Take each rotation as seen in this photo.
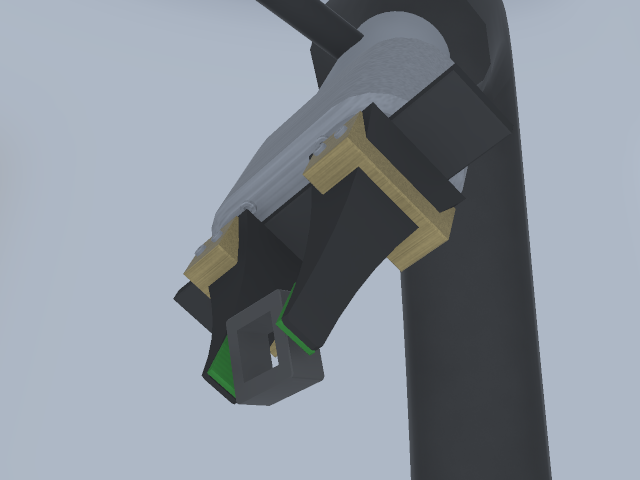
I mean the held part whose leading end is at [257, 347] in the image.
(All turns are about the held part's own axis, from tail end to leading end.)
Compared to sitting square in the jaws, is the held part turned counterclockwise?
No

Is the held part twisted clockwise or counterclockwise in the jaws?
Clockwise
